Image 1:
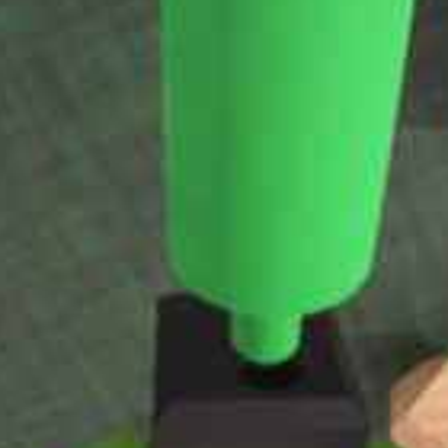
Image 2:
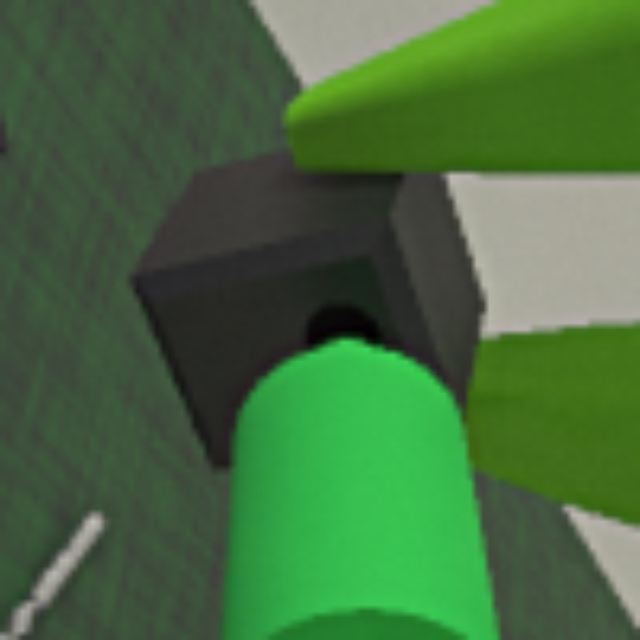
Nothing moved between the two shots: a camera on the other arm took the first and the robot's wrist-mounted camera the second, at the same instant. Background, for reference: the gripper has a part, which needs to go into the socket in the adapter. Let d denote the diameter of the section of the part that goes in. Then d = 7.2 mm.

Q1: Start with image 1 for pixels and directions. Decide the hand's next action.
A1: Tilt the part's tail end 12 degrees further from the camera, pivoting on its tip. Move the part 1 mm to the right and 1 mm further from the camera. Then guide it straight in.

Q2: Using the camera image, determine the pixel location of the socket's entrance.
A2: (271, 369)

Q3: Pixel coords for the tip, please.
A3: (264, 339)

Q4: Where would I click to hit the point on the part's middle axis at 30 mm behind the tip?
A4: (280, 88)

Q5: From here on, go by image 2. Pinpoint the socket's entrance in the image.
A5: (342, 338)

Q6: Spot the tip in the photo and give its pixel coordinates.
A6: (345, 372)

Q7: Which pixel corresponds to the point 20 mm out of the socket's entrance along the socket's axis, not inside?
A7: (301, 458)

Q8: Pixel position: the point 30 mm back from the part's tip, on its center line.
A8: (355, 567)

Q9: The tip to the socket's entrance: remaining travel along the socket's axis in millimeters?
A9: 5 mm

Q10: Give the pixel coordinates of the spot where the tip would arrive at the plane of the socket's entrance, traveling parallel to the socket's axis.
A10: (354, 346)

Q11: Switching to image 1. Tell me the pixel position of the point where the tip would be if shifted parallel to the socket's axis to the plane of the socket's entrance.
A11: (262, 374)

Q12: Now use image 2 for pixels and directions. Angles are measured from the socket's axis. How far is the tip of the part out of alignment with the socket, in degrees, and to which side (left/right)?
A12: 10 degrees, left

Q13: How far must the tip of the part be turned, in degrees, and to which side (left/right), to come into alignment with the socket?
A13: 10 degrees, right
